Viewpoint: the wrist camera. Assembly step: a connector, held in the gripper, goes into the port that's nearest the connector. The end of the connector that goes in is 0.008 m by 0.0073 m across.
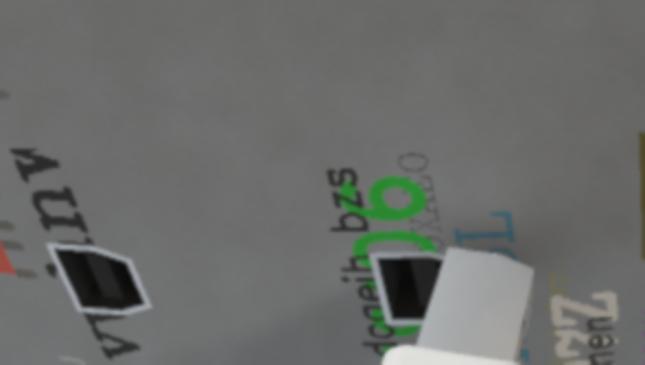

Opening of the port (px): (426, 289)
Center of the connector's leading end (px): (490, 283)
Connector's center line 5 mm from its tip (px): (479, 325)
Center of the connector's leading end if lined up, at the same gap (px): (424, 308)
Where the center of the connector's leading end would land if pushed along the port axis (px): (492, 263)
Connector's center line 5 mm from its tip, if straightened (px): (488, 325)
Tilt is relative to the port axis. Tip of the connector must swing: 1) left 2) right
1
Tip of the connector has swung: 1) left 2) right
2
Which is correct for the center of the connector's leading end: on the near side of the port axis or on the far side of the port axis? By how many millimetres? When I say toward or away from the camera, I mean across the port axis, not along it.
4 mm to the near side
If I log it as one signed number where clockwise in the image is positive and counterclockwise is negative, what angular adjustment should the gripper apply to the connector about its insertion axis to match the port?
-7.3°
